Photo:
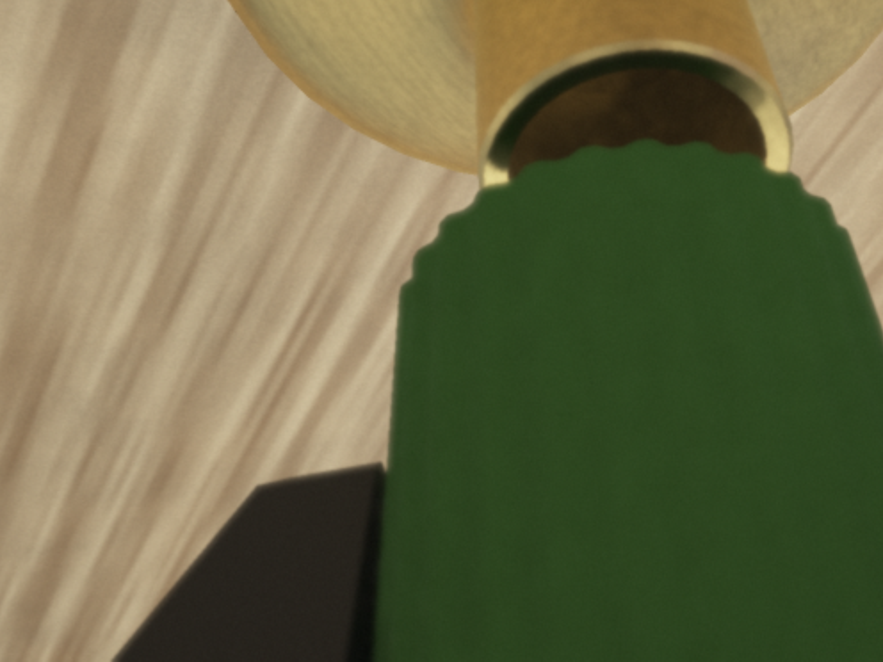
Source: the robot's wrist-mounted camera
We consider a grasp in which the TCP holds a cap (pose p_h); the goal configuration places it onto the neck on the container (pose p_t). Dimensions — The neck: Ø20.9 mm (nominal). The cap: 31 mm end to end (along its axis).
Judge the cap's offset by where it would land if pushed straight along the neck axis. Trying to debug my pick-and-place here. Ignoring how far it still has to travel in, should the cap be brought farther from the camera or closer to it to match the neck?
Closer
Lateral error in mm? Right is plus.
-2 mm
